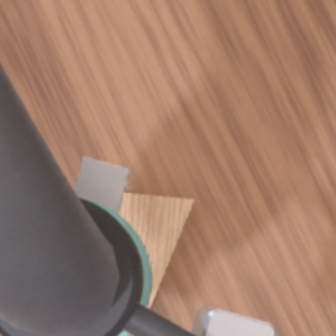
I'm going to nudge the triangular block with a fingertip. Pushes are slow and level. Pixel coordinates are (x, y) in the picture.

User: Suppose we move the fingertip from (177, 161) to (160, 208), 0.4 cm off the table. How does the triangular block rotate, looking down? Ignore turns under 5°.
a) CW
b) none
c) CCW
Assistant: b
